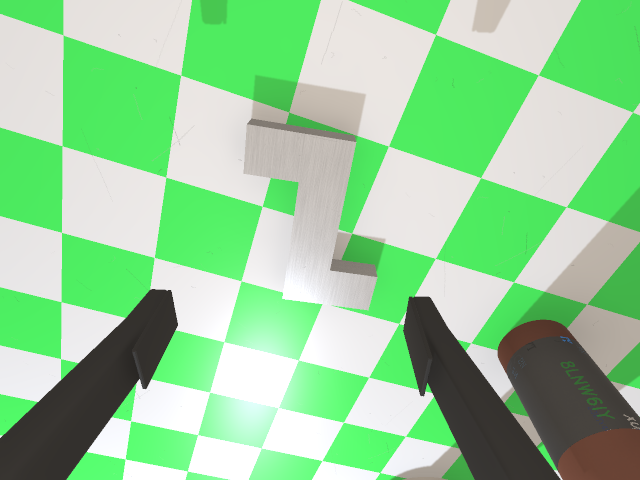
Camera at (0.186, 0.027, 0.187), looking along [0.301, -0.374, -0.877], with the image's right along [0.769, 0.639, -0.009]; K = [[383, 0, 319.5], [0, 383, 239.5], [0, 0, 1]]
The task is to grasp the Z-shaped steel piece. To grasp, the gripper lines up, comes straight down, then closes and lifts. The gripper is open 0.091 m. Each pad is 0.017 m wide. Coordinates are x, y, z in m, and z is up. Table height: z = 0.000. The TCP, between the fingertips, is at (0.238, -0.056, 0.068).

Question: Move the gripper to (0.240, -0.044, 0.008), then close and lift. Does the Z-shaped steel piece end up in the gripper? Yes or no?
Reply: Yes
